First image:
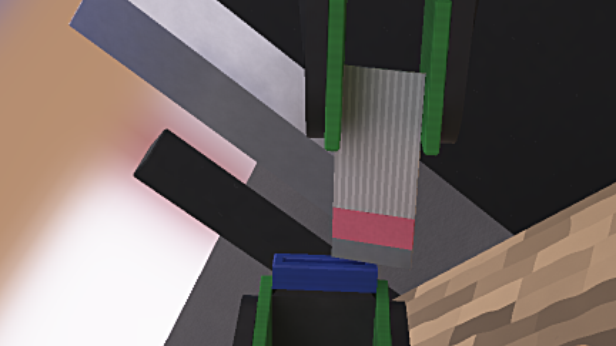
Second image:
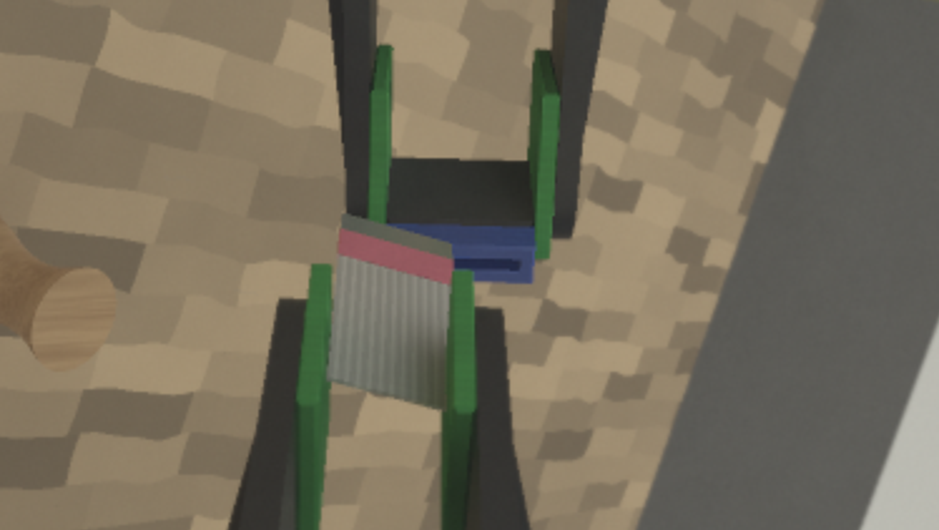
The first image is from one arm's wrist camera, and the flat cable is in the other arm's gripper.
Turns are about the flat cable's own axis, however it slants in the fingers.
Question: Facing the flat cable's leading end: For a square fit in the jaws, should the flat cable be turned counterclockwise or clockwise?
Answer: Clockwise
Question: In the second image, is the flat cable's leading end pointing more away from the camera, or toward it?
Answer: Away
